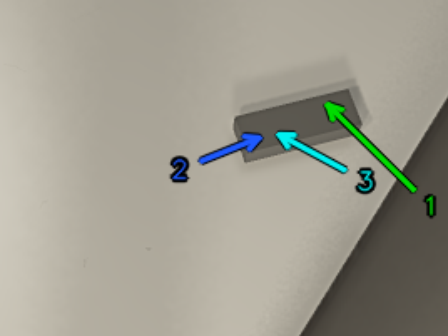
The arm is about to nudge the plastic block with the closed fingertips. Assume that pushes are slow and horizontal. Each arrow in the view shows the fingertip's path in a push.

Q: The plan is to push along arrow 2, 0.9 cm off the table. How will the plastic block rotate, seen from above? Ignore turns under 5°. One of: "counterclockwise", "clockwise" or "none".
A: none
